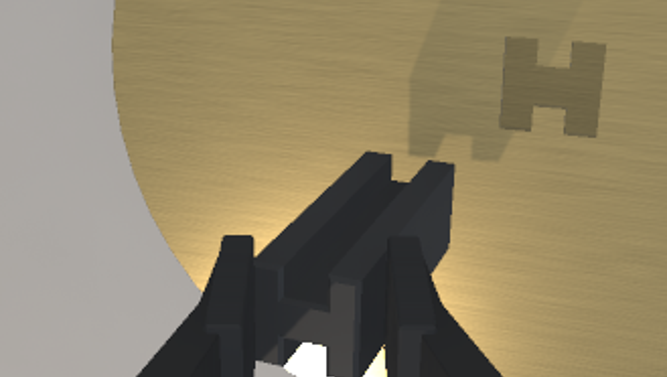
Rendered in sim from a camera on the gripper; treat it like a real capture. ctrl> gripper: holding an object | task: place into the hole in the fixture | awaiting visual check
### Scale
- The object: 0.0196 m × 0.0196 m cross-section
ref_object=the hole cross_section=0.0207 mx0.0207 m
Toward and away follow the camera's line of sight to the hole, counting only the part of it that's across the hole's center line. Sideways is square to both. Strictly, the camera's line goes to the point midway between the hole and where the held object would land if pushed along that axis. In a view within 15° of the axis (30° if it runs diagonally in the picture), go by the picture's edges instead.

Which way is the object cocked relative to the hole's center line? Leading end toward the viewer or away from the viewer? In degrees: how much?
1° away
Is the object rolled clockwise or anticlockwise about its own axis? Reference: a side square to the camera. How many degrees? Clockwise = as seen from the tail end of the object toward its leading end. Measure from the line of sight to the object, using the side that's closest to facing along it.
34° anticlockwise
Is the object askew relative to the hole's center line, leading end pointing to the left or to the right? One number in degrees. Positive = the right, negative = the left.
5
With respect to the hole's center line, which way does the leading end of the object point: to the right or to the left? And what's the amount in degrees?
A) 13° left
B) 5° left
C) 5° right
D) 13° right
C
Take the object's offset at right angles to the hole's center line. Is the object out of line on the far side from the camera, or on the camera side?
On the far side from the camera, 31.1 mm.
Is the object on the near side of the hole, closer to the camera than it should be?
No
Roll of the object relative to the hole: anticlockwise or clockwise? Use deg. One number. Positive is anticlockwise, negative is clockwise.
-1
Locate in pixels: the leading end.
(409, 198)
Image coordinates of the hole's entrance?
(551, 87)
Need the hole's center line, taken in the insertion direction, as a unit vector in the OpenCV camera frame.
[0.31, -0.43, 0.85]
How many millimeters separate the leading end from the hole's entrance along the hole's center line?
14.2 mm
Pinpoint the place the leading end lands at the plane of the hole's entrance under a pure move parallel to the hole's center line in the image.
(423, 173)
